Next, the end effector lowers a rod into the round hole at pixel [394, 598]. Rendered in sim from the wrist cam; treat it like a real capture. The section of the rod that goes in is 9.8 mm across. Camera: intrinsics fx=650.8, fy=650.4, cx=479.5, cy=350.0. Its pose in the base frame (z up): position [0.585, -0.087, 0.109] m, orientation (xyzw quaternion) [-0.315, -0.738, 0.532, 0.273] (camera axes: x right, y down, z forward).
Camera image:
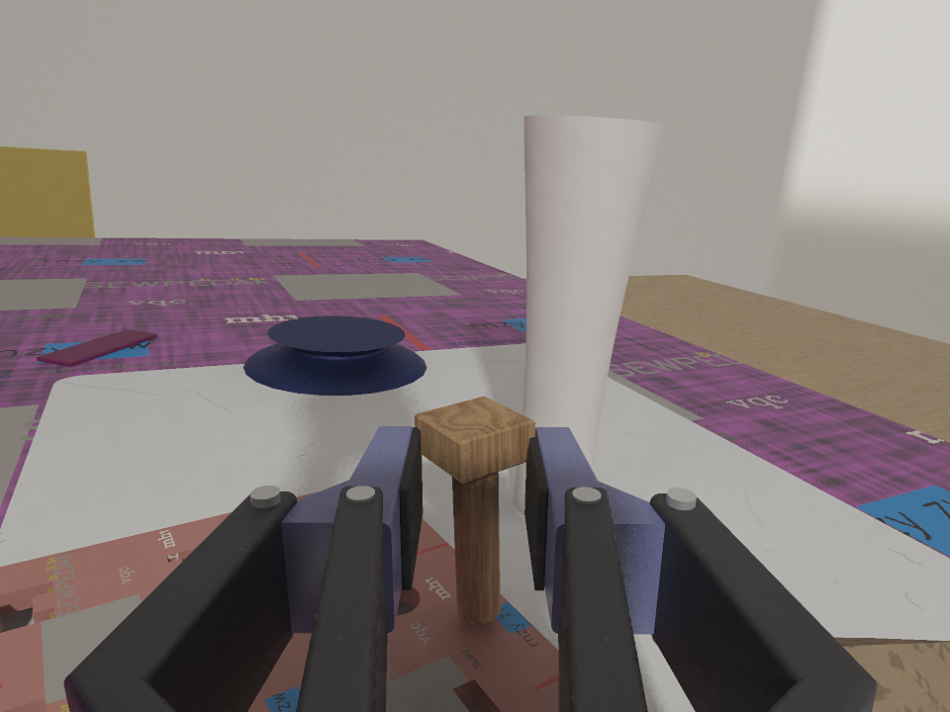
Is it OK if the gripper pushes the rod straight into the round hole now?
No. Tilt the rod's upper end 5° right, pivoting on its bottom. Move the rod 19.4 mm left and 5.4 mm farther from the camera. Then slide it straight in.
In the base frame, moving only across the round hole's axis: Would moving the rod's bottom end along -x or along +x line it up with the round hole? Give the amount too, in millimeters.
9.0 mm +x
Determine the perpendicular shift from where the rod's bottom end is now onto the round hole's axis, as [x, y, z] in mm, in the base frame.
[9.0, -18.0, 0.0]
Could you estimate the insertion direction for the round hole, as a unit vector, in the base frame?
[0.00, 0.00, -1.00]
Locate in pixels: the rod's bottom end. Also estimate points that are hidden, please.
[478, 611]
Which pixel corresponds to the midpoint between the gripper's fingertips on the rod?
[474, 471]
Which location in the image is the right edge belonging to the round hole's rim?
[420, 599]
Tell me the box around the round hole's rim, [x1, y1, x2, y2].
[369, 582, 420, 615]
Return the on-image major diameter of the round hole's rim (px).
51
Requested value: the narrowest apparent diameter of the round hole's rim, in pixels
33
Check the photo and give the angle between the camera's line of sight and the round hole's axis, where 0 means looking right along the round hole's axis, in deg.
52
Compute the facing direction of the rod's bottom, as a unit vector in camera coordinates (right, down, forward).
[0.02, 0.96, 0.29]
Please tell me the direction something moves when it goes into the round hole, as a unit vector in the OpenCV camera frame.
[-0.07, 0.96, 0.29]
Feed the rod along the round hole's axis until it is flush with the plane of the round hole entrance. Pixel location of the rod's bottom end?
[478, 617]
